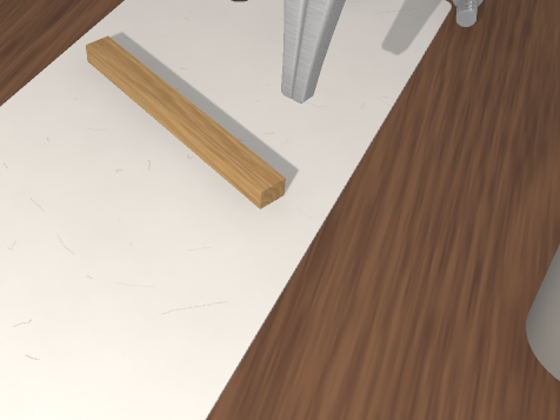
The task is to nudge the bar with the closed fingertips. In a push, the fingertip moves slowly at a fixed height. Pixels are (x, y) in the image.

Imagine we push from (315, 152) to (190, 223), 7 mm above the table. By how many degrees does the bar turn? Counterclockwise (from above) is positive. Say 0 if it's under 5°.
-30
